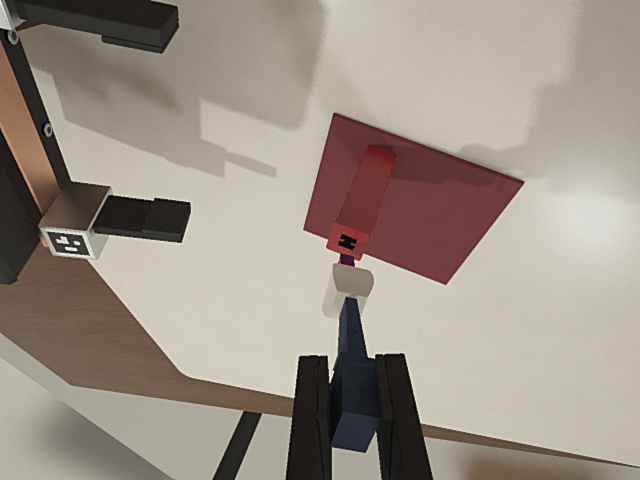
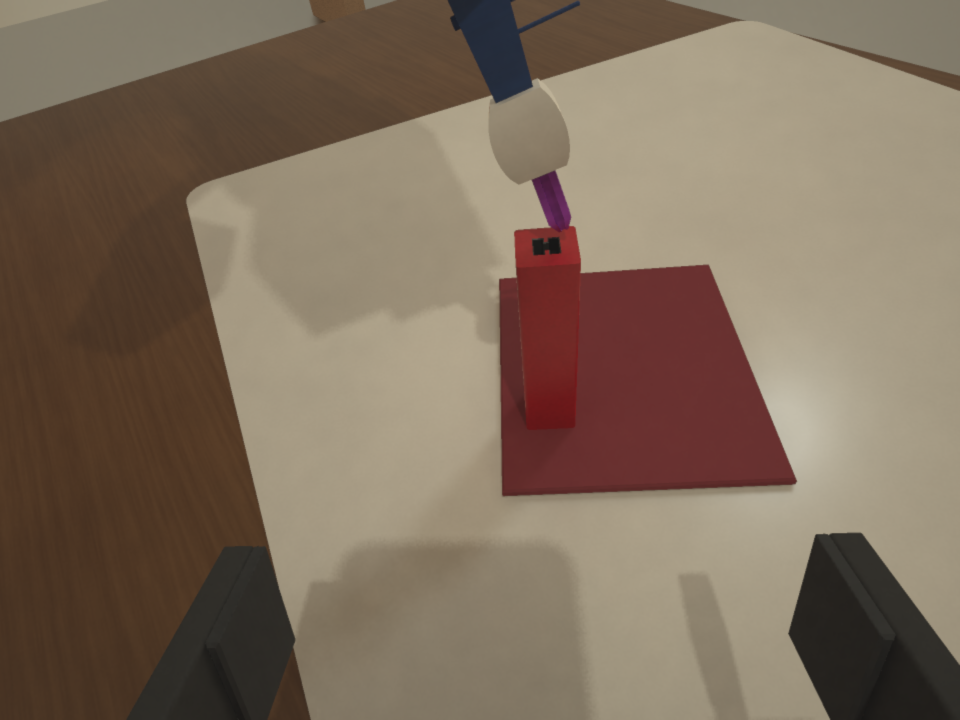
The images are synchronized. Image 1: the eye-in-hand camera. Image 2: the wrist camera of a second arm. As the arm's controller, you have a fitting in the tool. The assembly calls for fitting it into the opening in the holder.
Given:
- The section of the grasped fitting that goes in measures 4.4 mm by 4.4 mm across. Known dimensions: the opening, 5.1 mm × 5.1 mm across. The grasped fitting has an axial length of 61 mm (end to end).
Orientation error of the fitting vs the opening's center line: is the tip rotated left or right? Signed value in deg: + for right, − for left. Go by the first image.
-12
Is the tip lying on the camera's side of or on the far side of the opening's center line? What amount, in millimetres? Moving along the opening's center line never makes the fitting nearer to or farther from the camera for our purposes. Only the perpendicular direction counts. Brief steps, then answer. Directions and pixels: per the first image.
The first image: tip at [345, 256], opening at [347, 242]
The second image: tip at [563, 228], opening at [546, 246]
Let g be the gap along the axis, d the offset away from the first image's camera, and s the offset to the right in the first image
s ≈ 0.9 mm
In the first image it looks 4.5 mm out along the axis: 0.7 g + 0.72 d = 4.5
In the second image it looks 3.3 mm across the axis (right is positive): 1.0 d - 0.07 s = 3.3
Solving: g = 3.0 mm, d = 3.4 mm
Answer: far side, 3.4 mm
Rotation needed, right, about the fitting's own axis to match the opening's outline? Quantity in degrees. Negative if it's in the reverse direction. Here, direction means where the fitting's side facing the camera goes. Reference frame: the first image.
3
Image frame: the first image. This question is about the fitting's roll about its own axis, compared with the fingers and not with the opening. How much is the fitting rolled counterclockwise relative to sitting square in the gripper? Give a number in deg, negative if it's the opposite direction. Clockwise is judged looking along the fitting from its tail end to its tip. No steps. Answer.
-16
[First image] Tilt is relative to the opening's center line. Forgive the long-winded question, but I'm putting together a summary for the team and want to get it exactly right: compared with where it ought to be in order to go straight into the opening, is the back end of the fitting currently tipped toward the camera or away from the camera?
Toward
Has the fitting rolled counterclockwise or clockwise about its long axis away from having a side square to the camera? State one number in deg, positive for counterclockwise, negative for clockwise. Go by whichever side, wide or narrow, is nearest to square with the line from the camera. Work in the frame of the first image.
-17
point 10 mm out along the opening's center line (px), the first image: [339, 264]
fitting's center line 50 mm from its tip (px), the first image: [352, 383]
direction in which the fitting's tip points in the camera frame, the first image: [0.03, -0.47, 0.88]
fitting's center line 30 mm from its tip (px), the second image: [505, 69]
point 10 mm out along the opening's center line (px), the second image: [545, 200]
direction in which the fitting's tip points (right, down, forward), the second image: [0.39, 0.76, 0.53]
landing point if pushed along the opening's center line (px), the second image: [563, 241]
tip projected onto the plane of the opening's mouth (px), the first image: [347, 250]
